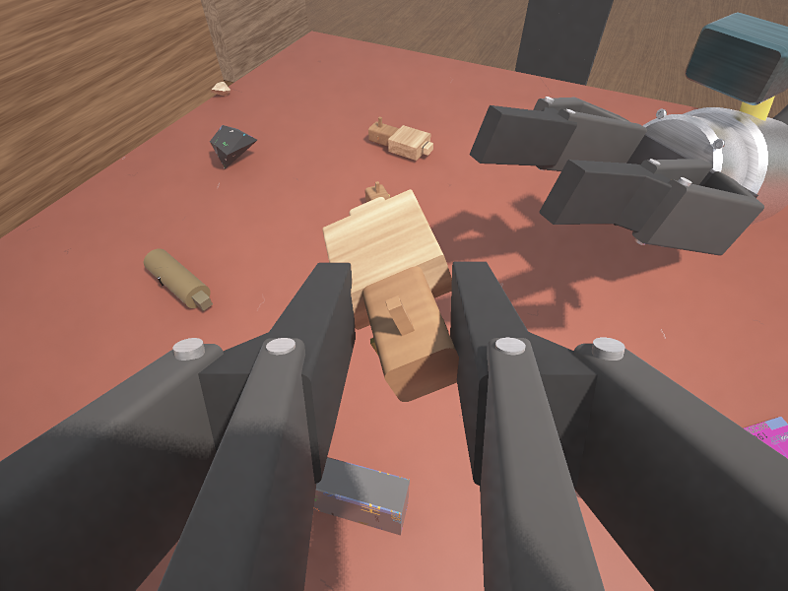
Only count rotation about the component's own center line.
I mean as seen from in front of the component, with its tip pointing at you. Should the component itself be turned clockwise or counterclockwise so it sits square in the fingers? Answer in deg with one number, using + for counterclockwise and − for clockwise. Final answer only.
+17

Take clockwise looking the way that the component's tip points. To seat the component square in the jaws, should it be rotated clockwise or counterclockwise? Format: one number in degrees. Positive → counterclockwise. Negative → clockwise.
-17

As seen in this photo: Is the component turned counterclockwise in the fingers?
Yes

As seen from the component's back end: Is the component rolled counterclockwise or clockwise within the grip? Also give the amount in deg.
17 deg counterclockwise
